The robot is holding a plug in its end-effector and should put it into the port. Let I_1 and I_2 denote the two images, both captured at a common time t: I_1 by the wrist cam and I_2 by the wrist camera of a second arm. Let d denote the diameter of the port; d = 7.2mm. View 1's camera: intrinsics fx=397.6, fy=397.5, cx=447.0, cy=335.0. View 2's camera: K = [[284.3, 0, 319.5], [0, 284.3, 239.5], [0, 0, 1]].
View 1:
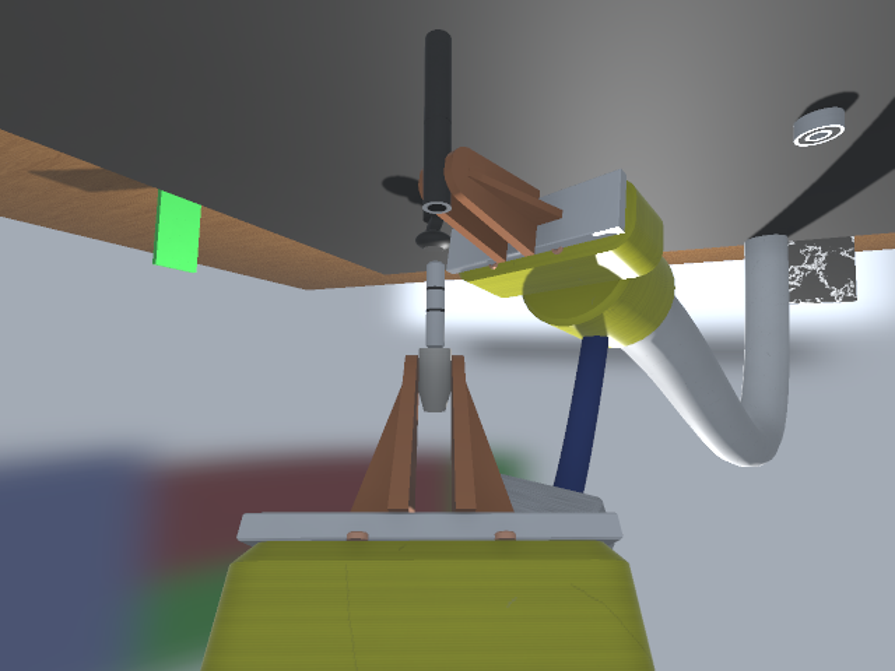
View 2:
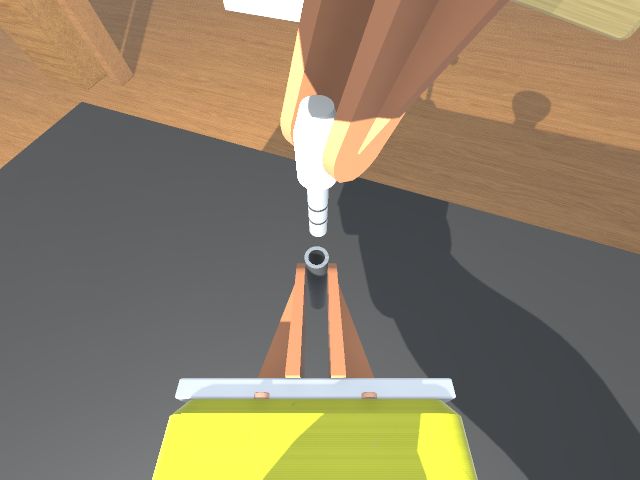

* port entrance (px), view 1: (437, 207)
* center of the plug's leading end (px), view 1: (435, 262)
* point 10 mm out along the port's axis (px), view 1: (436, 235)
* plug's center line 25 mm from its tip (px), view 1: (435, 334)
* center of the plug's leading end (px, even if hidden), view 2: (318, 230)
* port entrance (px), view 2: (316, 257)
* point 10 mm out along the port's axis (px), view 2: (316, 246)
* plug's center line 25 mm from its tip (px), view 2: (317, 186)
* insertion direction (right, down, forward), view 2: [0.00, 0.48, 0.88]
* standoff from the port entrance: 20.3 mm
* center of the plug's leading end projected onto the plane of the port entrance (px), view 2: (318, 254)
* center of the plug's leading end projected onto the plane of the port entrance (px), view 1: (436, 206)

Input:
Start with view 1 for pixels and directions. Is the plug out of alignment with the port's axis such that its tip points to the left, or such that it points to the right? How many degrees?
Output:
0 deg

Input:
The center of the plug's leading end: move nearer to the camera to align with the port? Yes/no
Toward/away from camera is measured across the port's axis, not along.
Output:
no
